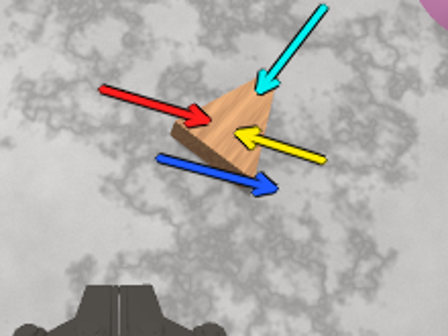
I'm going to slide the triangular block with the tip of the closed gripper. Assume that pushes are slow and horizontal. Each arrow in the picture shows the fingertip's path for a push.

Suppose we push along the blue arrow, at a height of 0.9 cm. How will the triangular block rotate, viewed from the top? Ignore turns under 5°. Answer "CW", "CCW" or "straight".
CCW
